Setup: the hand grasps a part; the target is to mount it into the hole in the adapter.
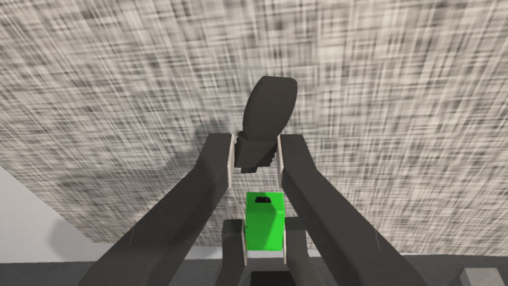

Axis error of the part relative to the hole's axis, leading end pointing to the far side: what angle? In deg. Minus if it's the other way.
12
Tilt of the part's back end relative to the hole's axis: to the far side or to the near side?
Near side
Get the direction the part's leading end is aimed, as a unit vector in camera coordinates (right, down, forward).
[-0.24, 0.68, 0.69]
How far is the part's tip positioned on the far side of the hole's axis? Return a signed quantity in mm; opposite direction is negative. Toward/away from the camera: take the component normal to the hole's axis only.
0
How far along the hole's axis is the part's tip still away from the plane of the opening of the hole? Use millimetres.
17 mm
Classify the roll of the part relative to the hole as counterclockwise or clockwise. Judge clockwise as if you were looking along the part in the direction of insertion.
Counterclockwise
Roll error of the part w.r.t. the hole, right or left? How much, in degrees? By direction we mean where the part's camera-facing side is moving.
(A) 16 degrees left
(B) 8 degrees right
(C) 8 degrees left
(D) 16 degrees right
D
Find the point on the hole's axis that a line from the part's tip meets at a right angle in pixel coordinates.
[263, 171]
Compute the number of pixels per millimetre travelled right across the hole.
2.1
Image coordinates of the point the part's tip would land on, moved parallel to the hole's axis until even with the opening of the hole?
[247, 198]
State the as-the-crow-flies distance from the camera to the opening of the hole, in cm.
13.8 cm
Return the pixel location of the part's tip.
[247, 170]
